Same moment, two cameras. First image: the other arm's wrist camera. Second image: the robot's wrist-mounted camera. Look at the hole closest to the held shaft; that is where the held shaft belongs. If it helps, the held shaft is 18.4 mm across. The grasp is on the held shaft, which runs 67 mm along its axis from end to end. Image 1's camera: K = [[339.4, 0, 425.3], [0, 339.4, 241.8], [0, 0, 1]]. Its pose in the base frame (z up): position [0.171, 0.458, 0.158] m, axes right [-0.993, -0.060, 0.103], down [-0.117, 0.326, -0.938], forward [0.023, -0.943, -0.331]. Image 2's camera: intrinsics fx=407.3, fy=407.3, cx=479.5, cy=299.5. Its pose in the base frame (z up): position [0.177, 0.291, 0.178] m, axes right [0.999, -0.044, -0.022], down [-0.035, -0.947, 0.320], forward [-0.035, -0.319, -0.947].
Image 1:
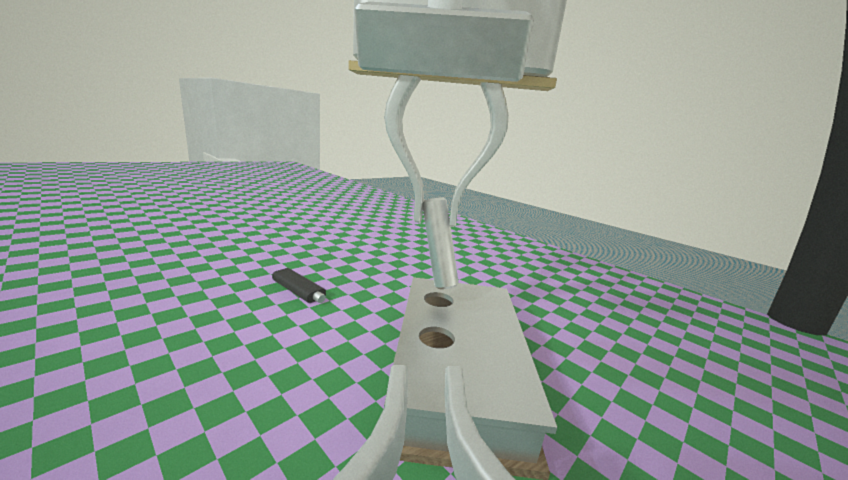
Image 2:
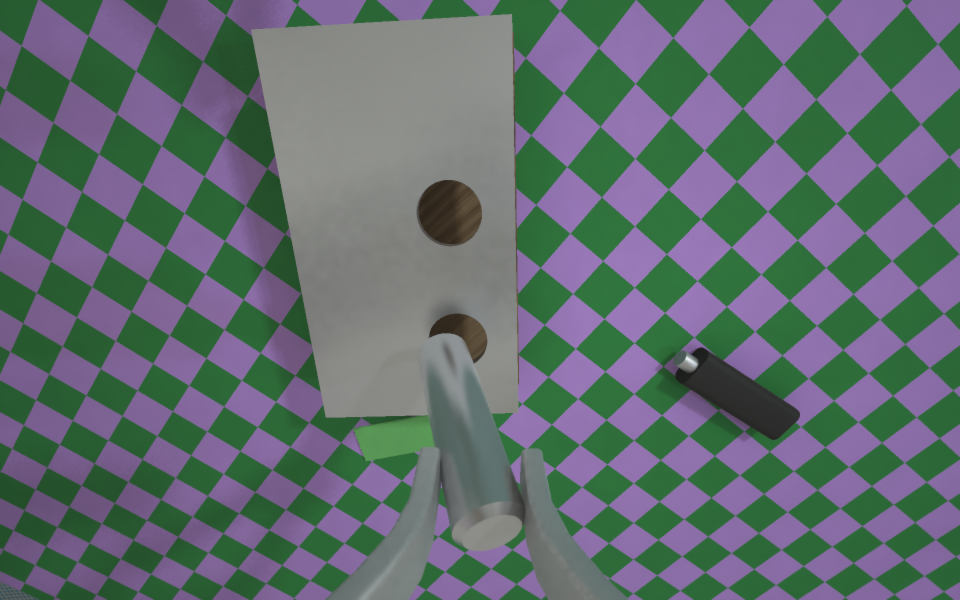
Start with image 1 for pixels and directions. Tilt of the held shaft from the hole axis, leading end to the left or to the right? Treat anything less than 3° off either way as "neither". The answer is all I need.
Right

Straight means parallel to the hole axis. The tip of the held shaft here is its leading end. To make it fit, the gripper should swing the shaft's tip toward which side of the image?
Left

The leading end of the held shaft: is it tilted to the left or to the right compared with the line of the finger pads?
Right

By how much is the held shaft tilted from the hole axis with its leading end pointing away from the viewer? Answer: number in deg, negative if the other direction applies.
-15

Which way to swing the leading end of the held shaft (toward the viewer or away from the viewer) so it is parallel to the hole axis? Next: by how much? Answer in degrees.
15° away

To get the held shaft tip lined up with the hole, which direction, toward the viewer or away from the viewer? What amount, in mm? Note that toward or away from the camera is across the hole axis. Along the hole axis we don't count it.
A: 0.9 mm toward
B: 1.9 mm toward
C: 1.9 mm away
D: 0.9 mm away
C

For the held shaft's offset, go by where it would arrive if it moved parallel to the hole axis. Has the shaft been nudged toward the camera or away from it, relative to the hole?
Toward it

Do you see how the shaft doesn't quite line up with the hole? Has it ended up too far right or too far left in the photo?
It's ended up too far right.

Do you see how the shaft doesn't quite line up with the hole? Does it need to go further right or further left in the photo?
It needs to go further left.
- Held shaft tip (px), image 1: (446, 287)
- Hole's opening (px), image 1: (438, 299)
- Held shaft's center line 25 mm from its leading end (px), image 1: (442, 254)
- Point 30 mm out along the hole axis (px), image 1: (443, 263)
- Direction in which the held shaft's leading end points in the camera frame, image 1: [0.15, 0.99, 0.06]
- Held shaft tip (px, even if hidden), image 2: (441, 350)
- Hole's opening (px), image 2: (457, 341)
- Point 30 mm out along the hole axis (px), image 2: (451, 379)
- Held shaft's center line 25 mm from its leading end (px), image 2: (455, 401)
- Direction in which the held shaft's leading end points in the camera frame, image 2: [-0.25, -0.53, 0.81]
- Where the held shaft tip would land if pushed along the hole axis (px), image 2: (445, 336)
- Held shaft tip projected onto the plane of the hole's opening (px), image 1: (444, 301)

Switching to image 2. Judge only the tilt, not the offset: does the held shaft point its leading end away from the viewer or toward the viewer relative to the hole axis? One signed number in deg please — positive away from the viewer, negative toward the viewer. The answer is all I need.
-11

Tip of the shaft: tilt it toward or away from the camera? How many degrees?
Away, 11°
